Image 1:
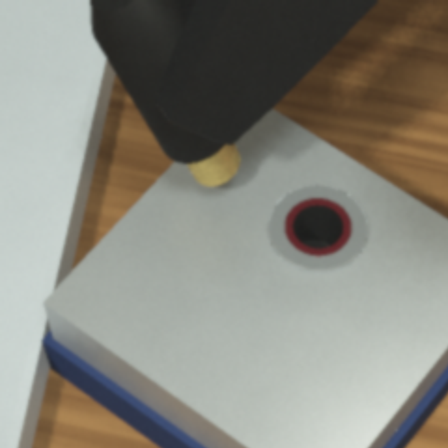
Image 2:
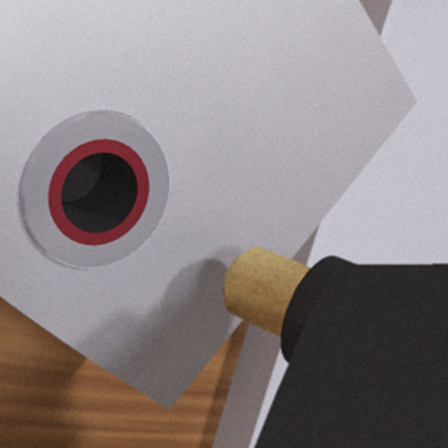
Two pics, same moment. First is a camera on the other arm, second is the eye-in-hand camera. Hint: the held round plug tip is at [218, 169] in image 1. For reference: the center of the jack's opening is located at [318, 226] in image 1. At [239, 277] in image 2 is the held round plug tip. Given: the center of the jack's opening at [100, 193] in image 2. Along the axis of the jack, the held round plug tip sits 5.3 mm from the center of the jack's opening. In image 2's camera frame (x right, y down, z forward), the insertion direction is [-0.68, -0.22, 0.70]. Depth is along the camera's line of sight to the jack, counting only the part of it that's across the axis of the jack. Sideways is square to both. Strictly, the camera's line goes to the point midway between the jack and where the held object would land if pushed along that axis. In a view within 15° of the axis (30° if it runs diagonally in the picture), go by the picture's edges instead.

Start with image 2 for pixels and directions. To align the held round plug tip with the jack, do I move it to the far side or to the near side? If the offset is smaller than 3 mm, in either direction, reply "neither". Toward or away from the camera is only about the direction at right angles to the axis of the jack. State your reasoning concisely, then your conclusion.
Image 2: tip at [239, 277], jack at [100, 193]
Image 1: tip at [218, 169], jack at [318, 226]
Let g be the gap along the axis, d the offset away from image 2's camera, and s the offset downward in image 2
s ≈ -2.5 mm
In image 2 it looks 24.5 mm out along the axis: 0.47 g + 0.88 d + 0.02 s = 24.5
In image 1 it looks -23.6 mm across the axis (right is positive): -0.9 d + 0.43 s = -23.6
Solving: g = 5.4 mm, d = 25.0 mm
=> near side
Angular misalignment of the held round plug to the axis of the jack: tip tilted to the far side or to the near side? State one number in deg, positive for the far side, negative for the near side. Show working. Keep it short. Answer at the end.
If it were straight, the held round plug would be seen about 41° from end-on
It's seen about 58° from end-on
Its tail end leans 58 - 41 = 17° to the far side, so its tip points to the near side
=> -17
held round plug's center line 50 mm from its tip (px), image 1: [129, 6]
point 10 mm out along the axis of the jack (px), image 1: [321, 200]
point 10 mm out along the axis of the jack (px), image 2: [128, 216]
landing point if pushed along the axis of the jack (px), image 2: [221, 264]
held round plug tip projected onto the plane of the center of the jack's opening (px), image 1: [219, 183]
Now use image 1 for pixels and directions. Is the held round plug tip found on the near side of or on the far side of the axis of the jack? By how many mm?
far side, 10.4 mm
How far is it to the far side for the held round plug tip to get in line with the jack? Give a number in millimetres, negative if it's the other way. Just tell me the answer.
-10.4
